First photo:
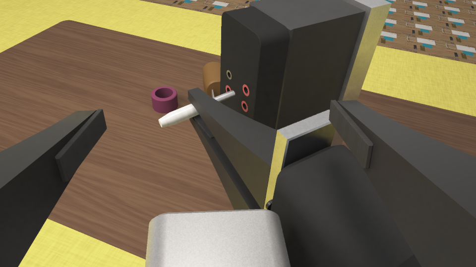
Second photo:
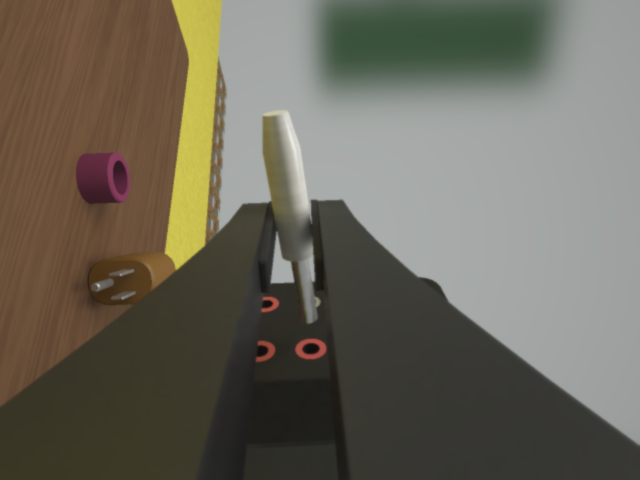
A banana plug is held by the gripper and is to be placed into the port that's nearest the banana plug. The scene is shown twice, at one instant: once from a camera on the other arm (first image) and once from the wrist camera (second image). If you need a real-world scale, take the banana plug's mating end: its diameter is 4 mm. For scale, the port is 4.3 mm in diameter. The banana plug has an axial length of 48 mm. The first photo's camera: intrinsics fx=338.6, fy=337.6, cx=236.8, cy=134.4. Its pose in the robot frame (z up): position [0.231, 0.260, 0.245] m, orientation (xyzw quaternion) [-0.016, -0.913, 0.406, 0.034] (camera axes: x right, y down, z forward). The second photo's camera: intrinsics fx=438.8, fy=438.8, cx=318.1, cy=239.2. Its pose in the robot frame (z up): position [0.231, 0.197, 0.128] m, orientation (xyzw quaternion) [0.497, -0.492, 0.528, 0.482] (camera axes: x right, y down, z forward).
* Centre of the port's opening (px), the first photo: x=245, y=90
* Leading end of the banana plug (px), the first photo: x=234, y=92
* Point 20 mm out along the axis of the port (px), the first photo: x=217, y=99
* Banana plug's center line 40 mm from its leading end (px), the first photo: x=173, y=118
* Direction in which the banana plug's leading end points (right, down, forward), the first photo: [0.85, -0.40, 0.36]
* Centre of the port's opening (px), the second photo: x=310, y=348
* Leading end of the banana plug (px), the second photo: x=309, y=320
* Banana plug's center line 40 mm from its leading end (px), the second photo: x=282, y=154
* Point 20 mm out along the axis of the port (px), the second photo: x=307, y=277
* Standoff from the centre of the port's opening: 7.7 mm
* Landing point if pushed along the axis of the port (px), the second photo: x=310, y=345
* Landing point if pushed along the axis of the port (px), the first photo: x=245, y=89

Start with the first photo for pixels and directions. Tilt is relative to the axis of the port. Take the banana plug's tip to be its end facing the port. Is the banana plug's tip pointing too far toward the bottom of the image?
No

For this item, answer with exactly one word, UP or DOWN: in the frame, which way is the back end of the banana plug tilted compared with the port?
DOWN

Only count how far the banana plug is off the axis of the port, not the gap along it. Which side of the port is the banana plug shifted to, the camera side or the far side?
The far side, 0.8 mm.

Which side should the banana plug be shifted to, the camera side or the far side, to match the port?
The camera side, 0.8 mm.

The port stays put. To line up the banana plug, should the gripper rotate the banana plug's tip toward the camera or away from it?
Rotate the tip 4° away from the camera.

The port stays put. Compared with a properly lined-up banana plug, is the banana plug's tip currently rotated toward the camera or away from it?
The tip is rotated 4° toward the camera.
